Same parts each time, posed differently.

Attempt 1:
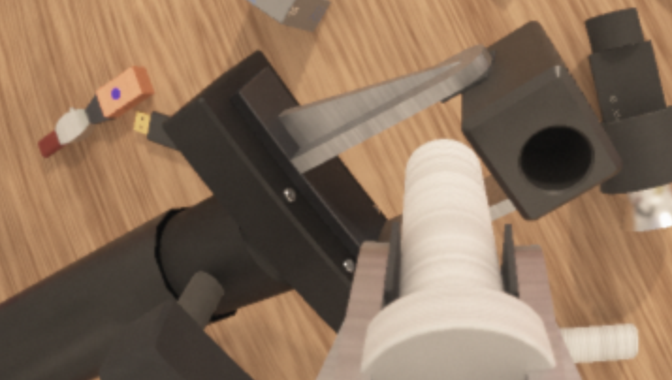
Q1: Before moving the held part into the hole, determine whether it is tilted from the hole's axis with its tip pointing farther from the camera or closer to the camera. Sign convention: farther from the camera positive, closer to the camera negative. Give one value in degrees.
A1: -1

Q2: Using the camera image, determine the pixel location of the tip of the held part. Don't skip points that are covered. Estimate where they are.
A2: (443, 170)

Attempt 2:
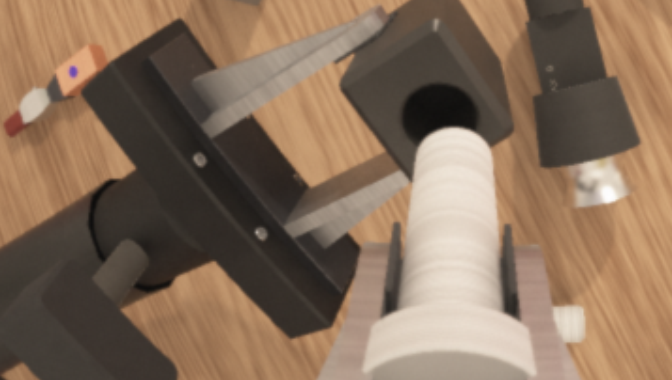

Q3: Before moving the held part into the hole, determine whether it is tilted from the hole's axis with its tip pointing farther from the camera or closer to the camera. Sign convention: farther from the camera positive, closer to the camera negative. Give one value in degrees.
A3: -4

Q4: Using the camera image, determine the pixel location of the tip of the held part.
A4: (454, 157)

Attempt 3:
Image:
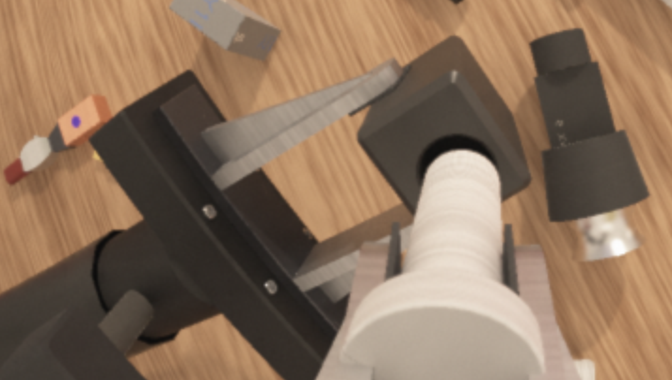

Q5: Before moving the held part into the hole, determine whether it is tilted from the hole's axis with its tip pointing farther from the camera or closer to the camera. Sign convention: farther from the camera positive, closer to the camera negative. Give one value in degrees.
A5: 0

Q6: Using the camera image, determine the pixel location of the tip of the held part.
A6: (462, 182)
